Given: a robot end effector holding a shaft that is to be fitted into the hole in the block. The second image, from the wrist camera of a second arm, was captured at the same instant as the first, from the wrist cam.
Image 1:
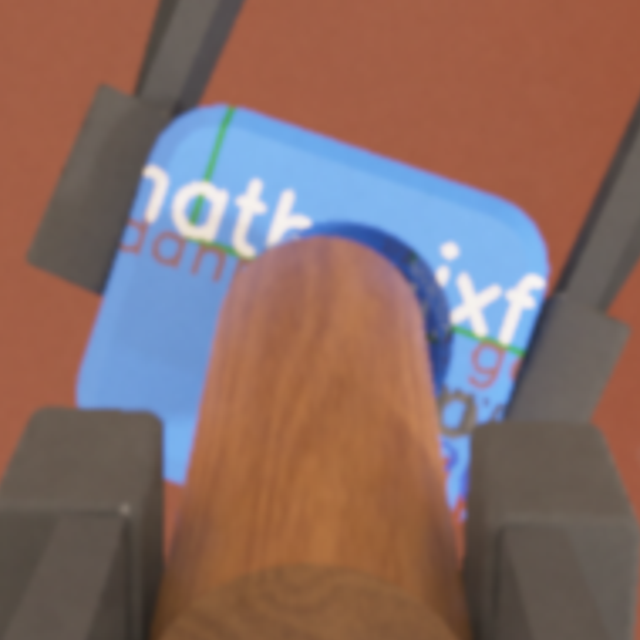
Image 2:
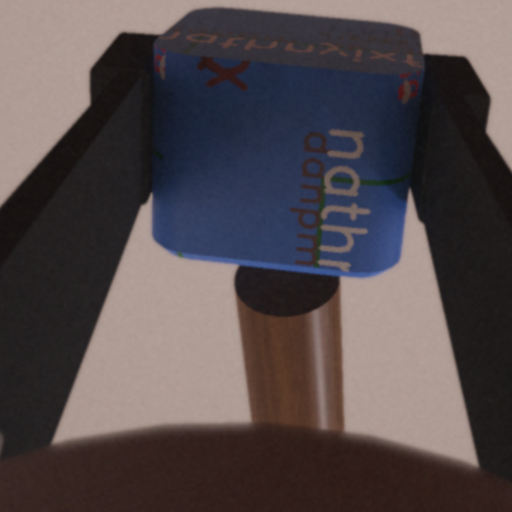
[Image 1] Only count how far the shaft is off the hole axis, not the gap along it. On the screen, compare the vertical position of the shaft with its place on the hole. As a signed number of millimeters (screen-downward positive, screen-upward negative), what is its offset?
+0.8 mm
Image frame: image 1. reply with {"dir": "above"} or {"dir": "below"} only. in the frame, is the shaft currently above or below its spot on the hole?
{"dir": "below"}
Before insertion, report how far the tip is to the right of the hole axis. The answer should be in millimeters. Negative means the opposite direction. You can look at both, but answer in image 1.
-2.1
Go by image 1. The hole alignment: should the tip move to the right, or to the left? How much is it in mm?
2.1 mm right
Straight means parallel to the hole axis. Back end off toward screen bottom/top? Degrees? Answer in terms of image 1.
Toward screen bottom, 16°
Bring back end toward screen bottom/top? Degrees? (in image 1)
Toward screen top, 16°
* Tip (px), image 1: [319, 339]
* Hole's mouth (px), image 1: [339, 336]
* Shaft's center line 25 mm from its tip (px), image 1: [318, 403]
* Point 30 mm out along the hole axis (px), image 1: [340, 323]
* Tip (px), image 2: [287, 277]
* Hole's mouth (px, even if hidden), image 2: [299, 227]
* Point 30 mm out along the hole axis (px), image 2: [288, 357]
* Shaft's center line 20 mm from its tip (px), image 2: [292, 344]
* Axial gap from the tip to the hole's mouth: 12.1 mm
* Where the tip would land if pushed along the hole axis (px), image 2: [291, 223]
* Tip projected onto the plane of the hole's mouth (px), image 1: [320, 344]
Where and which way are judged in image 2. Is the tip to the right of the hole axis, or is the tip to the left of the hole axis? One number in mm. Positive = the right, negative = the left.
-1.6
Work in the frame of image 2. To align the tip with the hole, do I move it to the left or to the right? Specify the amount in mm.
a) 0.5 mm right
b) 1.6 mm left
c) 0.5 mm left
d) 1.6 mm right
d
